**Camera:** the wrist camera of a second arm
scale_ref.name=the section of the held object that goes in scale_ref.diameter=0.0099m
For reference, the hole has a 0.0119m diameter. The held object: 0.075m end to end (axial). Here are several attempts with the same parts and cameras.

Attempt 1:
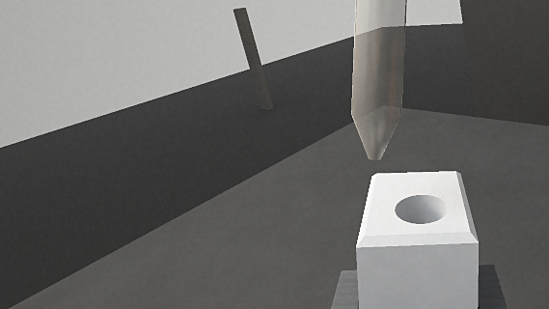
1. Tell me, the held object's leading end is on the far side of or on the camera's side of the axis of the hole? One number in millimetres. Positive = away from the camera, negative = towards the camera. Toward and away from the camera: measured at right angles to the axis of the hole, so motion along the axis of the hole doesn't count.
-5.7
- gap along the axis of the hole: 15.0 mm

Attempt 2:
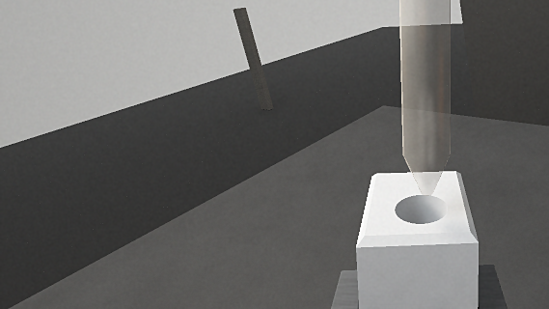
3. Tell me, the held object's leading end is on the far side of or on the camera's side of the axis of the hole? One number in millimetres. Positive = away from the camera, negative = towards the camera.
-4.3
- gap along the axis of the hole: 6.1 mm

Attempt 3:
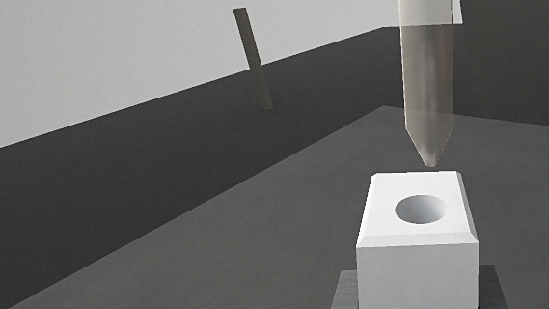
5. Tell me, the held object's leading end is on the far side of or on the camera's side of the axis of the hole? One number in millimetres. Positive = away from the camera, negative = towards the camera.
-2.8
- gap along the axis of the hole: 12.0 mm

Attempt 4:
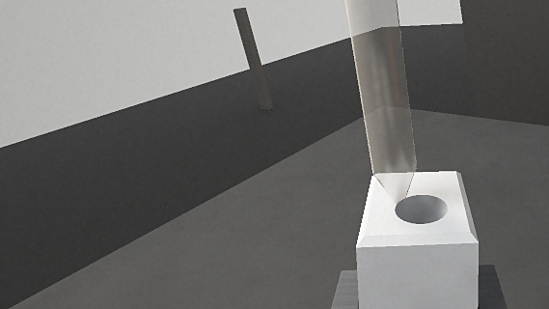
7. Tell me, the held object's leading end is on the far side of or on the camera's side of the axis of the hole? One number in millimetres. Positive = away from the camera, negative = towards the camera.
2.9
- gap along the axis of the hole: 0.3 mm
